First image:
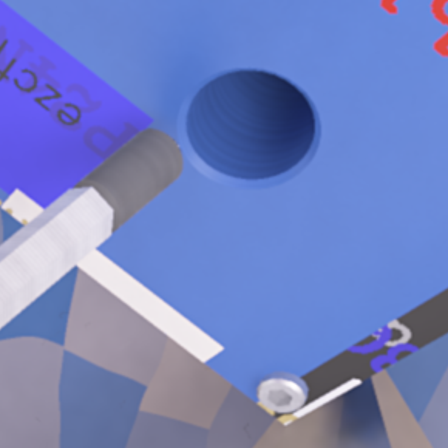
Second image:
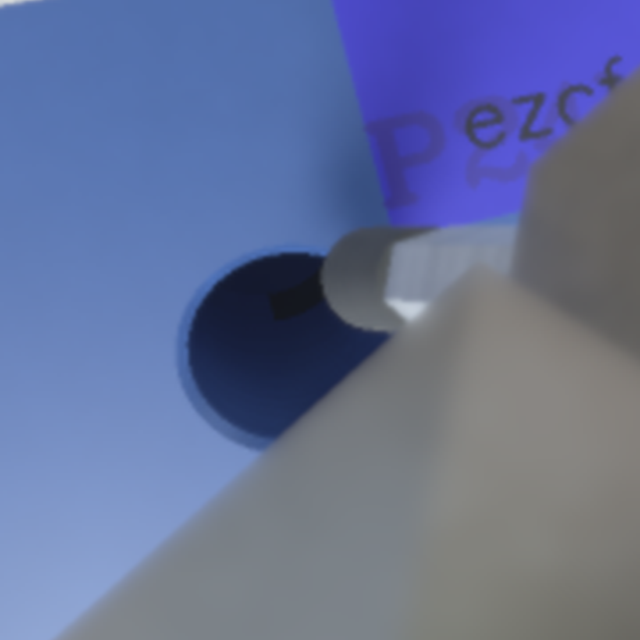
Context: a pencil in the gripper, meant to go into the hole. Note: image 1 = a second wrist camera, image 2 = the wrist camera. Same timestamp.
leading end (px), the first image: [162, 152]
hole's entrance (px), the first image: [246, 131]
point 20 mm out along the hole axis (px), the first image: [195, 229]
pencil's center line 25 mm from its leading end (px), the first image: [32, 259]
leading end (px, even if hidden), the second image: [369, 277]
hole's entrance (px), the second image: [295, 351]
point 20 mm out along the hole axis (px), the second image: [322, 441]
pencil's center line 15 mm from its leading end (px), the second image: [440, 281]
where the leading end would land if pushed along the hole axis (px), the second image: [361, 260]
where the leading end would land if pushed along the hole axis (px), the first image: [175, 129]
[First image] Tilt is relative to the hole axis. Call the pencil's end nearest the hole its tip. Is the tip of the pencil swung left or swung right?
It's swung right.
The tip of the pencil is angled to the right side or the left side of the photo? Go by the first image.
It is angled to the right side.
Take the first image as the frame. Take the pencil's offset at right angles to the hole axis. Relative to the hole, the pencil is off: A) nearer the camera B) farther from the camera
B
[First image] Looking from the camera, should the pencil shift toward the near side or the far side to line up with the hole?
Near side
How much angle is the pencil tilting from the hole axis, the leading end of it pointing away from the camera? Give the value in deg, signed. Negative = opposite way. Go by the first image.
-6.9
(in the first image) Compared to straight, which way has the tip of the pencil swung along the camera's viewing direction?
Toward the camera
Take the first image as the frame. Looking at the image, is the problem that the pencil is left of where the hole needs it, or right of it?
It's left of it.
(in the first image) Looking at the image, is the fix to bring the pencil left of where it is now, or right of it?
The fix is to bring it right.
